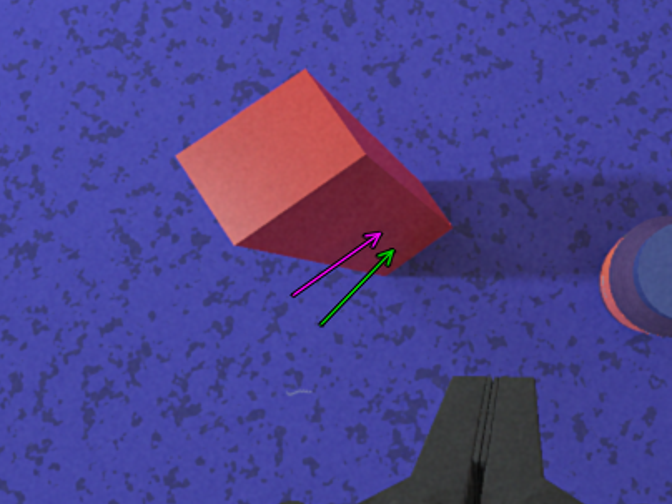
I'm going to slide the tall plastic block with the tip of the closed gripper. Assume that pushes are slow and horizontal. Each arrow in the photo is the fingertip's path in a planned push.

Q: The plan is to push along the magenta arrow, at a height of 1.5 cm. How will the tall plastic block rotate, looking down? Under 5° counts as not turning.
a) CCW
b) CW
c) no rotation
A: c
